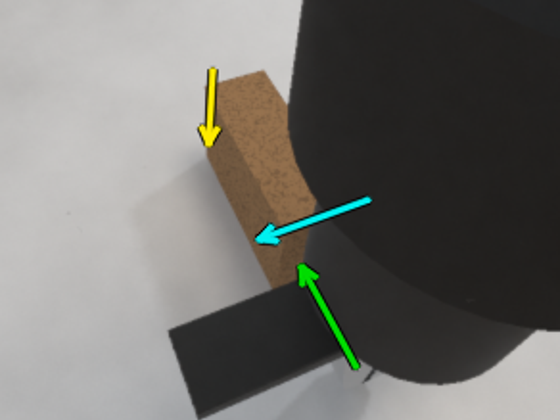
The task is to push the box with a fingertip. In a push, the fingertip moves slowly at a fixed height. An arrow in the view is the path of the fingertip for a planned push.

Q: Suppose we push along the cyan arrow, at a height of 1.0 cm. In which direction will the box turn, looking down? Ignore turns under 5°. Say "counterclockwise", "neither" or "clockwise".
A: clockwise
